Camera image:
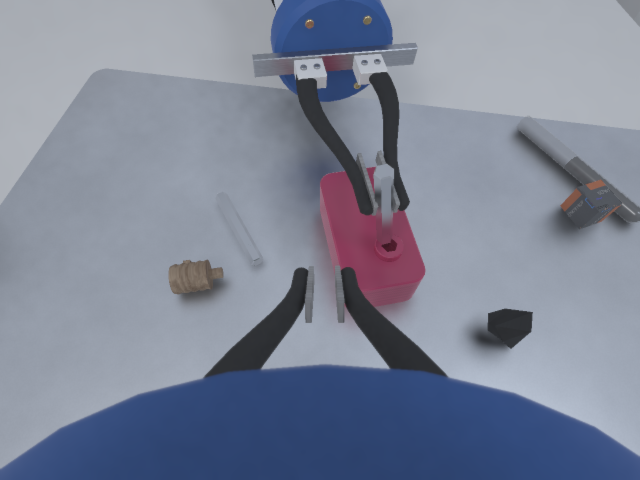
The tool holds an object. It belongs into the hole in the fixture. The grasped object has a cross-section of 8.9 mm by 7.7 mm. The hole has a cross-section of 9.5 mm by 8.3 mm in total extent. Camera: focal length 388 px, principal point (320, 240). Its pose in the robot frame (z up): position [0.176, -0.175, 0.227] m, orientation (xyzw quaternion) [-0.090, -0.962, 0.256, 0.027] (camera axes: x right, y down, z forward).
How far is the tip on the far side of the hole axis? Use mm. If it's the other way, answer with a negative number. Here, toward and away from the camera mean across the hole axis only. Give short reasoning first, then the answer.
Tip at (384, 238), hole at (389, 245)
Gap along the axis ≈ 4.4 mm
Pushed straight in, it lands at (383, 242)
Its miss has a component of 1.0 px further from the camera
Scale that way ≈ 1.51 px/mm
Offset = 1.0 / 1.51 = 0.7 mm
Answer: 0.7
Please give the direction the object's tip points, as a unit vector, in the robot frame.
[-0.16, 0.00, -0.99]
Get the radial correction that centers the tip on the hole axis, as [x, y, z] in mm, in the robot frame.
[-2.9, 2.5, 0.0]
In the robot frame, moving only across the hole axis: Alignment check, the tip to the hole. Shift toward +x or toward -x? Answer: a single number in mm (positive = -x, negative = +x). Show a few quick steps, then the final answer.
Move to the right ≈ 3.8 mm, along [-0.86, 0.51, 0.00]
Move further from the camera ≈ -0.7 mm, along [-0.51, -0.86, 0.00]
x: 3.8 × -0.86 + -0.7 × -0.51 = -2.9 mm
Answer: 2.9
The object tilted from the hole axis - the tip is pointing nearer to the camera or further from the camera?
further
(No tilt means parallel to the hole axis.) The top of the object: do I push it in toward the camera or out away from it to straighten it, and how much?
Out away from the camera, 5 degrees
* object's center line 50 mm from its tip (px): (383, 185)
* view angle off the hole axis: 31°
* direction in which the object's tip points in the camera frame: [0.15, 0.47, 0.87]
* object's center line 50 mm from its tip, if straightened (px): (401, 182)
